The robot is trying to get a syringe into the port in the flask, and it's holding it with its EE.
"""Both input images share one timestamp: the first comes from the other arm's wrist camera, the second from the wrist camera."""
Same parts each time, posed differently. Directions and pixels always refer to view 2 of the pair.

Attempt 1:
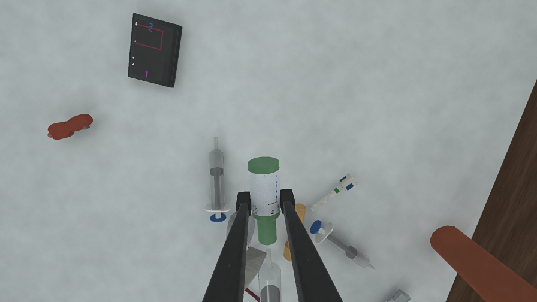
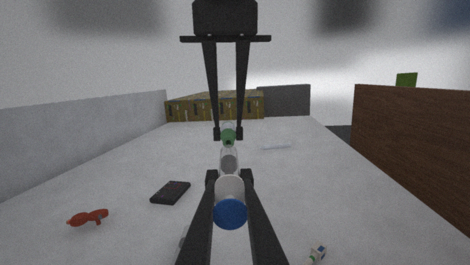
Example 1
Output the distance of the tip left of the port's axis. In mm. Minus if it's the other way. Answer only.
0

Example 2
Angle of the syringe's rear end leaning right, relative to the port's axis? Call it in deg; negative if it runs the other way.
0

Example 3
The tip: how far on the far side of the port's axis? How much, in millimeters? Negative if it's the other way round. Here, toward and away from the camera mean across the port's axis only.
0

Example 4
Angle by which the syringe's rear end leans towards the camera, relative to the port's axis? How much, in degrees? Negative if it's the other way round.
0

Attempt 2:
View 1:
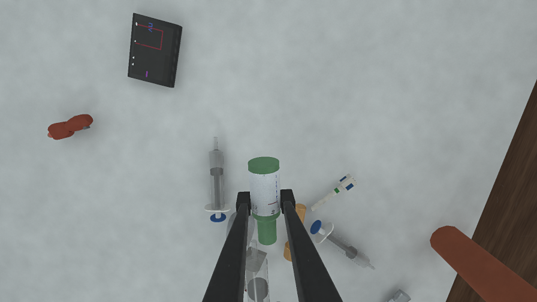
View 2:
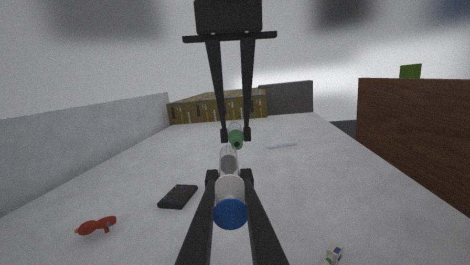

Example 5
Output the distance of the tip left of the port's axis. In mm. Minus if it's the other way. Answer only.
+10

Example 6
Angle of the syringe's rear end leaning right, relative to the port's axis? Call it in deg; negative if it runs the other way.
0

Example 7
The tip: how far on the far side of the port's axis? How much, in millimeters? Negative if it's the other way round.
0

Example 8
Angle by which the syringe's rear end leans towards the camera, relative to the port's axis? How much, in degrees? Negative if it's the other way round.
0

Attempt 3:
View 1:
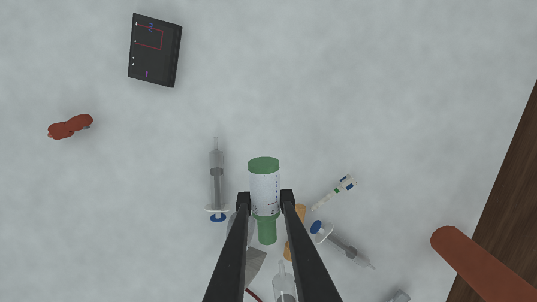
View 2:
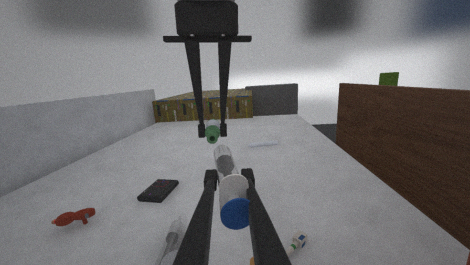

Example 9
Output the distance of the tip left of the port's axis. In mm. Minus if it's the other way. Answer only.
-9

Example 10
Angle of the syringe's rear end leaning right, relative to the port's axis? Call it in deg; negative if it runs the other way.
+4

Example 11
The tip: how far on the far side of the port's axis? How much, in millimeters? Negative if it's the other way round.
+1
